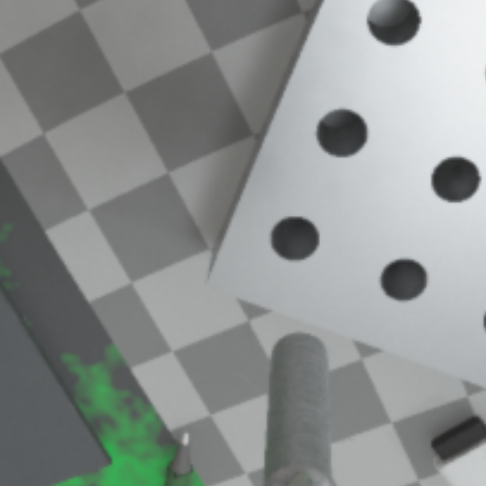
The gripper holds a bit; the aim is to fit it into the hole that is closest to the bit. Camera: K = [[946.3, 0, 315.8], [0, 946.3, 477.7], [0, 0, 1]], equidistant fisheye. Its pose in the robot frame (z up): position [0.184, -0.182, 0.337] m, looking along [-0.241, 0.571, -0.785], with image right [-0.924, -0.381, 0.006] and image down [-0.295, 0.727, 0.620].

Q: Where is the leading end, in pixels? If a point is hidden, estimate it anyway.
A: [299, 354]
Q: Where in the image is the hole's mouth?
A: [294, 238]
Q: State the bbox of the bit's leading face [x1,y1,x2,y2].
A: [276, 334, 322, 373]
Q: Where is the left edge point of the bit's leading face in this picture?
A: [276, 353]
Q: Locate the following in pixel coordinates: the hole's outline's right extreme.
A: [319, 239]
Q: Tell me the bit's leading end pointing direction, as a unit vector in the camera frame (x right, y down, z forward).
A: [-0.01, -0.62, 0.78]
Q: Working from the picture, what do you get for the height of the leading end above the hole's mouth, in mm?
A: 60.0
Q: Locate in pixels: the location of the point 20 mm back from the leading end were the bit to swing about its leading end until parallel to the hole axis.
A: [298, 418]
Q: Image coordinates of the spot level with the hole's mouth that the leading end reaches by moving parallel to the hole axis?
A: [301, 222]
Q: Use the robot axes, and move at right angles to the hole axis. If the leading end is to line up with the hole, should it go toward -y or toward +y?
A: +y
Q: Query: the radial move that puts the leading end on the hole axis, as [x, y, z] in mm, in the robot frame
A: [-0.1, 4.5, 0.0]
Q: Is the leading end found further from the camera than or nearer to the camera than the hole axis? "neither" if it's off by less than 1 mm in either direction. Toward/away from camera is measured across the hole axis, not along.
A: nearer
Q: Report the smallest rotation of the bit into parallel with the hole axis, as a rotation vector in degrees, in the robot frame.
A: [0, 0, 0]
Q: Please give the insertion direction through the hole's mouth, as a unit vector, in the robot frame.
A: [0.00, 0.00, -1.00]
